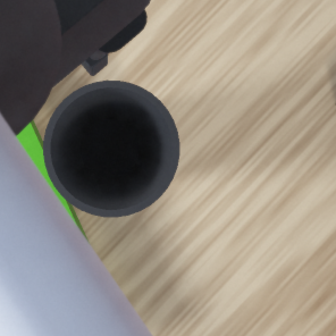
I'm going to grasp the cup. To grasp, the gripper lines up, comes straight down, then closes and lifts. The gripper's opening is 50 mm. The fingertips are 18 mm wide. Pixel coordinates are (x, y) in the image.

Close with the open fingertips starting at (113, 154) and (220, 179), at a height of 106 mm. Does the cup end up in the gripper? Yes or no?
No
